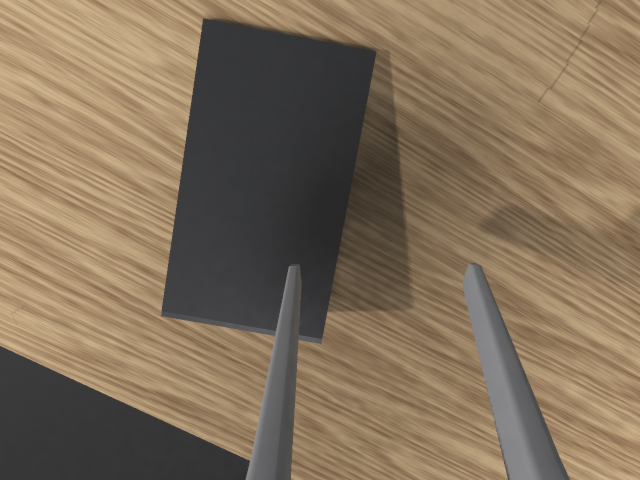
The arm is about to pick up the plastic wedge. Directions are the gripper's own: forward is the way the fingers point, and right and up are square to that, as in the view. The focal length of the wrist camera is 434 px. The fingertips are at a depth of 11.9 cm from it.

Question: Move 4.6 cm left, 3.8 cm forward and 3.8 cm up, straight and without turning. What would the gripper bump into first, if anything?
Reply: Nothing

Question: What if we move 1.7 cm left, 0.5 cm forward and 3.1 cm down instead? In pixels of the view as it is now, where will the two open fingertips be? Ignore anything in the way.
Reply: [258, 316] and [392, 316]

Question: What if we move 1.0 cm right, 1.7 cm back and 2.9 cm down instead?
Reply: [336, 376] and [489, 377]

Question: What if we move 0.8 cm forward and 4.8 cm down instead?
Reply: [310, 333] and [432, 333]

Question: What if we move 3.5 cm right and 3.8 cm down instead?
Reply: [412, 340] and [548, 340]

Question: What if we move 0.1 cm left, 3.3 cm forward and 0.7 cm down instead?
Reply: [303, 207] and [437, 206]

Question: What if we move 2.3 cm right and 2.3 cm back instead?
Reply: [392, 351] and [584, 351]

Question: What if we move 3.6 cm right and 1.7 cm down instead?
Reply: [421, 306] and [574, 305]
